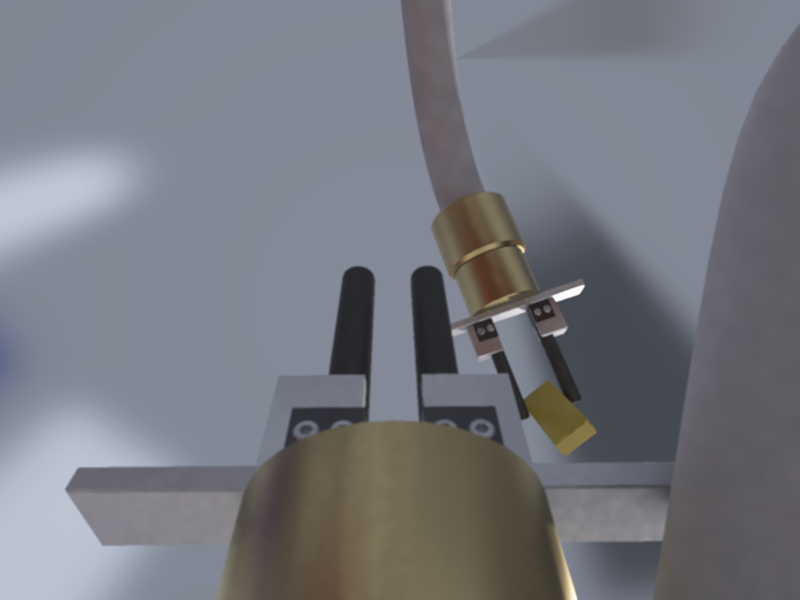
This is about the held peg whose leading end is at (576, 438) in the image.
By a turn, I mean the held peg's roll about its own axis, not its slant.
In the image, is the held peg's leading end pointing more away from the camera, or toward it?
toward
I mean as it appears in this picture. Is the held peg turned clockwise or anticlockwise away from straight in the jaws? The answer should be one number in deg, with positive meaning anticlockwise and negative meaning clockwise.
22
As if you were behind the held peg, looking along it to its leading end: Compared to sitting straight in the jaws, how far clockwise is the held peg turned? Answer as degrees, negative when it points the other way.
22
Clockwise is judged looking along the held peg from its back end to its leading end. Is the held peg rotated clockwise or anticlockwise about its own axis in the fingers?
clockwise
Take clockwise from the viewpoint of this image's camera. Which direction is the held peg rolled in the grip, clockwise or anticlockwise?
anticlockwise
